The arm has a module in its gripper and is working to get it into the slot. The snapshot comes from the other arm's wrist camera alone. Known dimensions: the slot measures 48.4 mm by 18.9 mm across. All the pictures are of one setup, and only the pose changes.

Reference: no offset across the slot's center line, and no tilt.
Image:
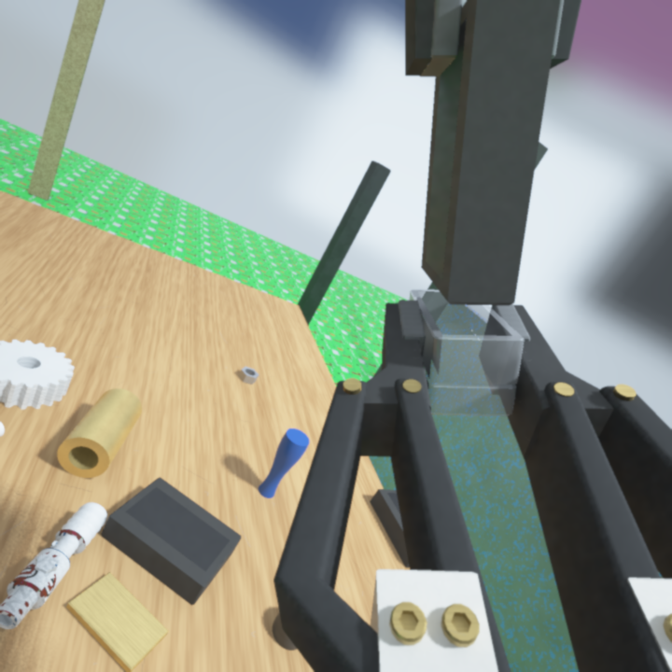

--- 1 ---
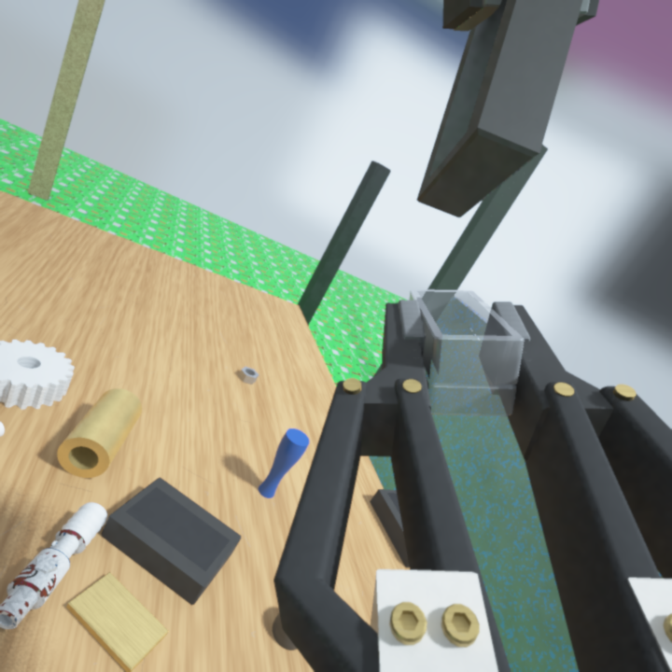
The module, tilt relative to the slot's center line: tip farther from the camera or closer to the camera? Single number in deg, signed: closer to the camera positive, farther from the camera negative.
31
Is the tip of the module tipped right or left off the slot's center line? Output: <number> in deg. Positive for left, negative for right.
10
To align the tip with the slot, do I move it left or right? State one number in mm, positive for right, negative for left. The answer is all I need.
1.1
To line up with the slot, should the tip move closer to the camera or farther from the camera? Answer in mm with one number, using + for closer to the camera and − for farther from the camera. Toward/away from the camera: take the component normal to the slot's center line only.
6.2

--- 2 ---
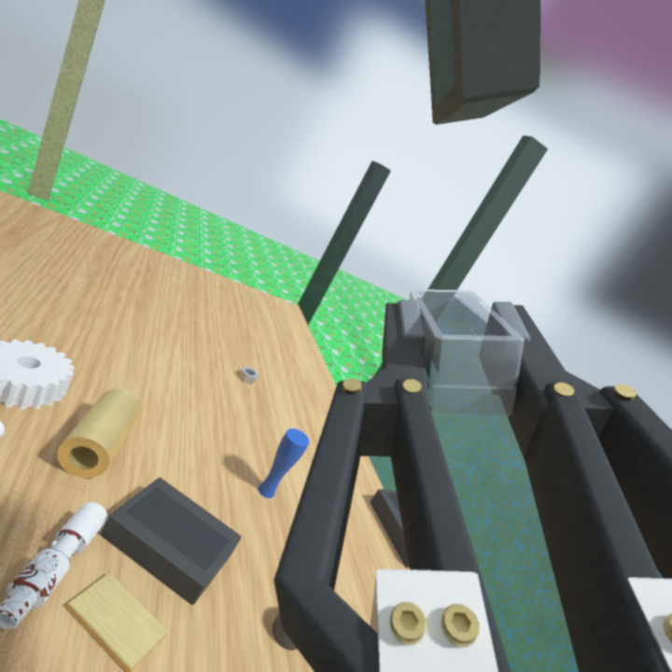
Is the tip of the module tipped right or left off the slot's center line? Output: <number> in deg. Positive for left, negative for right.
-8
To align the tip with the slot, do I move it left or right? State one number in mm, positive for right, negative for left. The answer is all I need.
0.6
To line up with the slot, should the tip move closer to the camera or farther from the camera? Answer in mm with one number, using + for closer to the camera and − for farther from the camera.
3.7

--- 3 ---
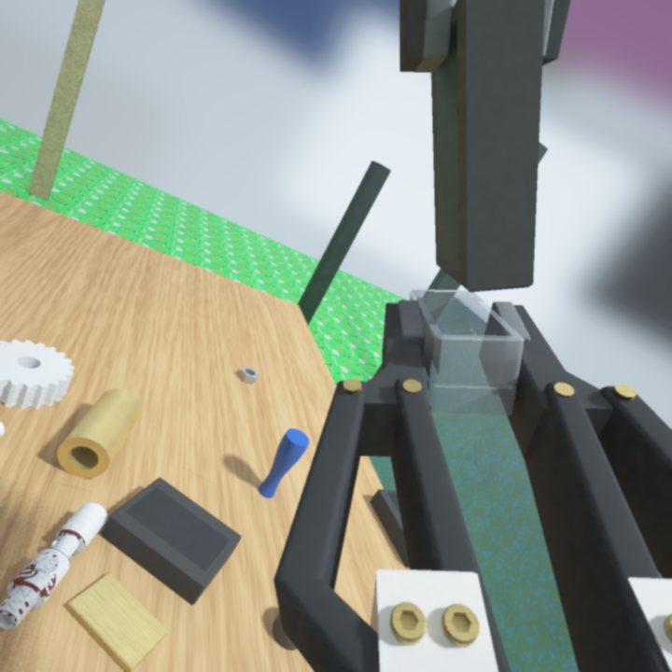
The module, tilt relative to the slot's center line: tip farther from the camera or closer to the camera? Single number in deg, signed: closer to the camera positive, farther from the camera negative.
1
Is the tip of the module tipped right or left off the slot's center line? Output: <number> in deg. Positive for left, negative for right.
-6
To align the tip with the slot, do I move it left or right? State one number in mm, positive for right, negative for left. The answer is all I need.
-4.8
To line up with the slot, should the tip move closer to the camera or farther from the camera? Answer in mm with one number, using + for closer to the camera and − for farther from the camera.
5.4

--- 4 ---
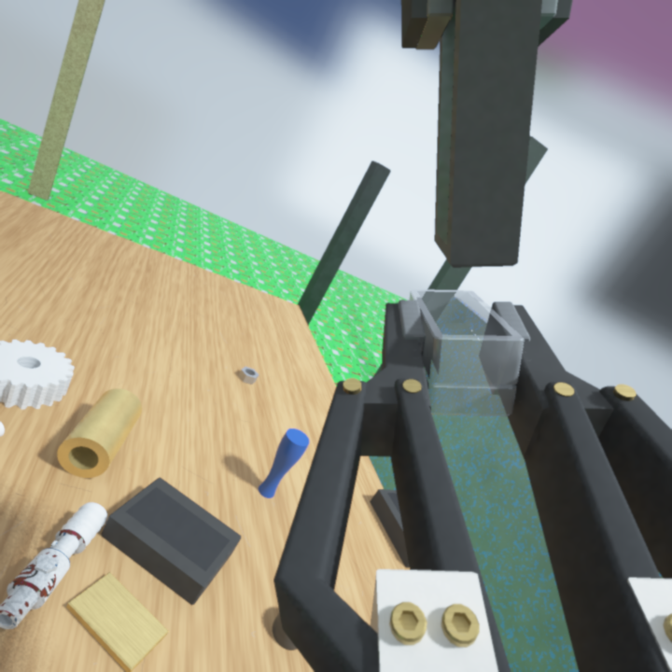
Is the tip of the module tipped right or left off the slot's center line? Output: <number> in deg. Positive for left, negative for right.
-3
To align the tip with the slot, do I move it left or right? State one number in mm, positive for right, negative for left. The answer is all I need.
-1.7
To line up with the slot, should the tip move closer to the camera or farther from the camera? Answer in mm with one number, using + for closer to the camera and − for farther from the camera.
5.5

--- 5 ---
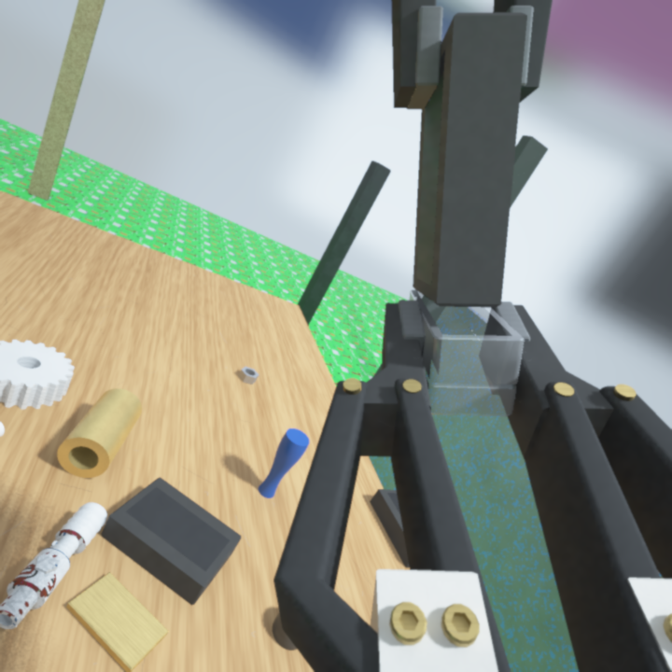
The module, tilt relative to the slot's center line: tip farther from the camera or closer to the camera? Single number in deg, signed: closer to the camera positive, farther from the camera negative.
8
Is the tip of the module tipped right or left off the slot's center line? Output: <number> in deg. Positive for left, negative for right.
-2
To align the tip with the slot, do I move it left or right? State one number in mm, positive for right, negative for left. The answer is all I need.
2.8
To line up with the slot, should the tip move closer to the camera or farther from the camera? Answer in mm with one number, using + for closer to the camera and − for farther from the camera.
2.9

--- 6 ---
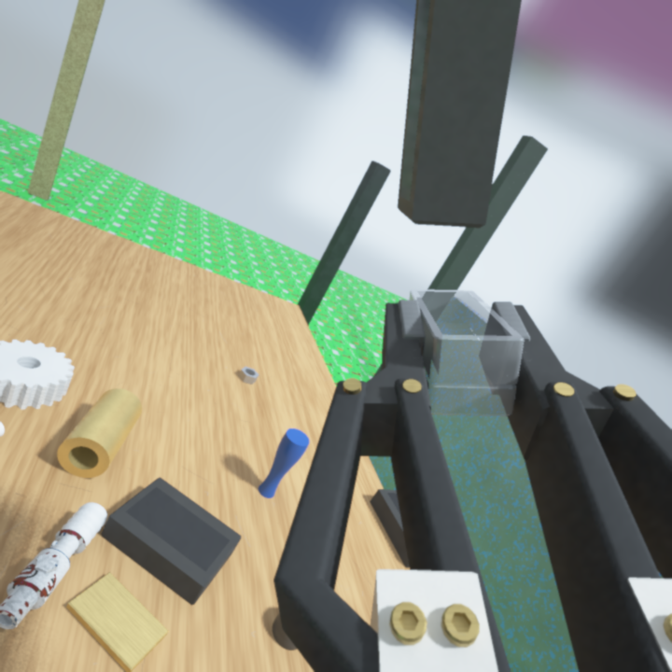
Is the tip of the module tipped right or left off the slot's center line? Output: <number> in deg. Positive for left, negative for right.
2
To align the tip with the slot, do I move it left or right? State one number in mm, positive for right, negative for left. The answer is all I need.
9.7
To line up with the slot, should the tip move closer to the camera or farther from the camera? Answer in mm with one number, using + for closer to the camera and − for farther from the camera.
-7.0
